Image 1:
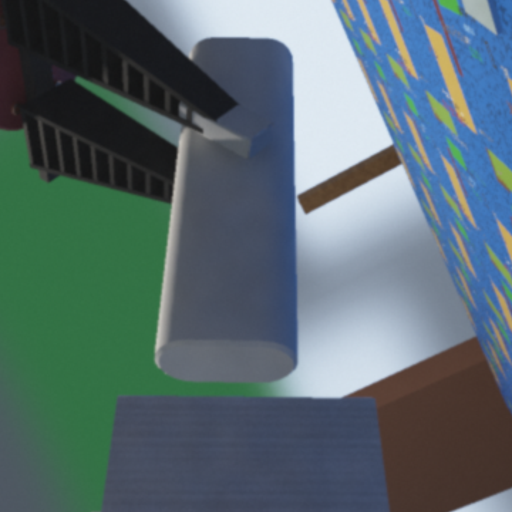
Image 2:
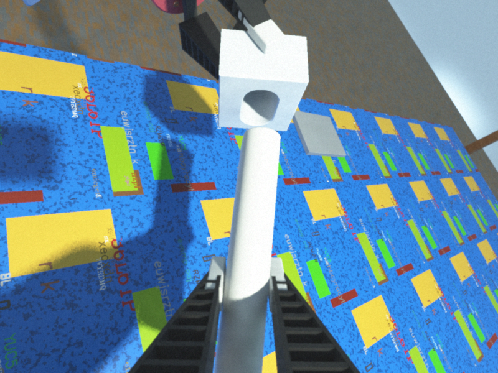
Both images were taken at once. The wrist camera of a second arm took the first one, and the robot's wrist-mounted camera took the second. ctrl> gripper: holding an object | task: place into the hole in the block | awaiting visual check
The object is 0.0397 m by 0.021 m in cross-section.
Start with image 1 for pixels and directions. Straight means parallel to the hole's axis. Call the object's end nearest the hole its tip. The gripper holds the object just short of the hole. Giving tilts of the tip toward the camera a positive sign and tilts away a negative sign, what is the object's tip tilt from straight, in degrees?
-4.8°
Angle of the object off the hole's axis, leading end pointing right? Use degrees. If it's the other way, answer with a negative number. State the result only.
-1.1
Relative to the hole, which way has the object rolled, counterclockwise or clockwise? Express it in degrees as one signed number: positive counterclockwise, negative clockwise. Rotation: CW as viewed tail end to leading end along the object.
-1.0
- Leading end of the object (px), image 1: (226, 365)
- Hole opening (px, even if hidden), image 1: (254, 453)
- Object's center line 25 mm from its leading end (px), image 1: (229, 293)
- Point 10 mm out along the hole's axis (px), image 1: (254, 419)
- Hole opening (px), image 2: (258, 109)
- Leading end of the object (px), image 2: (259, 142)
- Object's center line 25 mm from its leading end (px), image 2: (255, 181)
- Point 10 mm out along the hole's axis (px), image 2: (258, 123)
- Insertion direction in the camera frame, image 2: [0.02, -0.95, 0.32]
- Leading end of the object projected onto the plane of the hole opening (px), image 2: (259, 102)
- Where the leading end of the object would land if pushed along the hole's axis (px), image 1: (223, 452)
